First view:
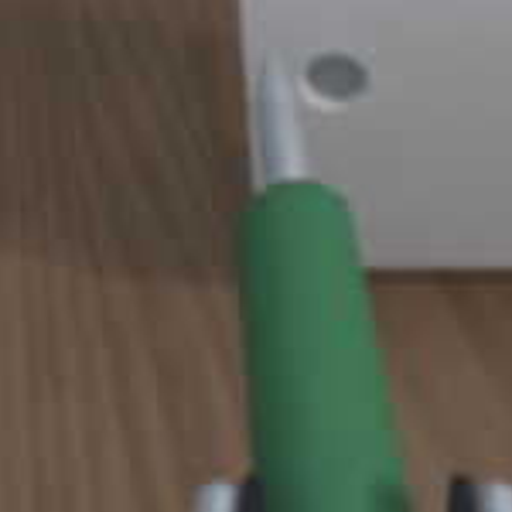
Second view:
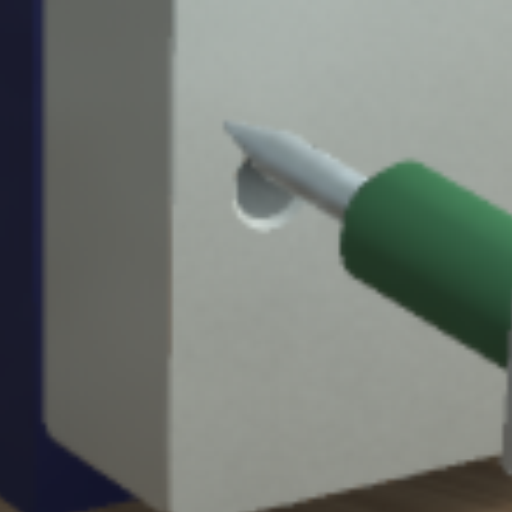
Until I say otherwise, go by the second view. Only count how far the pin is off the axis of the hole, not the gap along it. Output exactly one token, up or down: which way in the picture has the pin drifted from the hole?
up
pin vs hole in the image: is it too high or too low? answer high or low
high
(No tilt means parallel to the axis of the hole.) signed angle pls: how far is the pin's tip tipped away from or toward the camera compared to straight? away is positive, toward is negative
-16.0°
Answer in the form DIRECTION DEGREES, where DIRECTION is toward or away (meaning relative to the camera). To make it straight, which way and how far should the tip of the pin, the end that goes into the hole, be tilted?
away 16.0
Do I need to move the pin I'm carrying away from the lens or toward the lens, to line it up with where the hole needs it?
I need to move it away from the lens.
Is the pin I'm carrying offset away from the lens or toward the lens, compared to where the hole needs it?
It's offset toward the lens.
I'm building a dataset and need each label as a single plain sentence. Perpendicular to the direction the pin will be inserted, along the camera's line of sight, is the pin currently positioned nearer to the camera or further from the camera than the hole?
It is positioned nearer to the camera.
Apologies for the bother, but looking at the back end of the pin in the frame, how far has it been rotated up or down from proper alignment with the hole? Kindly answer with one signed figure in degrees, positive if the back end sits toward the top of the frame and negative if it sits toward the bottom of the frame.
-3.5°
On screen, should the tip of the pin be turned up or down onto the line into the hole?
down
